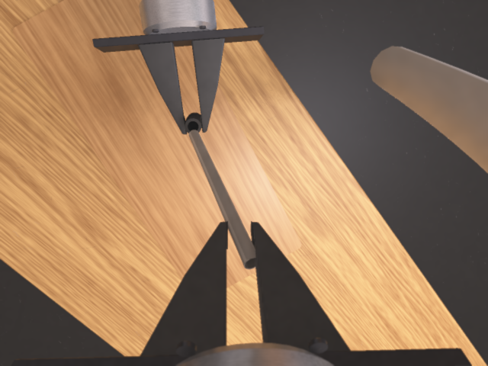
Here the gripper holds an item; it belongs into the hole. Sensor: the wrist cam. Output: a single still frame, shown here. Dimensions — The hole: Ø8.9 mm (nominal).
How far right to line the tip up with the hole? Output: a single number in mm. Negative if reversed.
-1

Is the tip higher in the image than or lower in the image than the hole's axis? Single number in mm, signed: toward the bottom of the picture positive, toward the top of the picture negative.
5

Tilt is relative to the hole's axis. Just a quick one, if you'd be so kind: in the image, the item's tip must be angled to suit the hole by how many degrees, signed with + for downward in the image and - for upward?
+20°

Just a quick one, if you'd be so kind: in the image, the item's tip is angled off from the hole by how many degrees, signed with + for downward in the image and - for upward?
-20°

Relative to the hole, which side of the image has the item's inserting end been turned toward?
Left

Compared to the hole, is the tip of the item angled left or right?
Left.
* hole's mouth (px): (193, 126)
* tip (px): (193, 134)
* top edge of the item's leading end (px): (194, 129)
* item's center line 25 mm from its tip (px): (201, 150)
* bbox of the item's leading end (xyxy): [188, 129, 199, 139]
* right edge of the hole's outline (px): (198, 126)
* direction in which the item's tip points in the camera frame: [-0.33, -0.57, 0.75]
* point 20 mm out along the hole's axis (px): (192, 129)
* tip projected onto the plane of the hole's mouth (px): (194, 132)
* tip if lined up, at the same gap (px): (192, 128)
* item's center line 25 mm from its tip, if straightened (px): (192, 139)
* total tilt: 23°
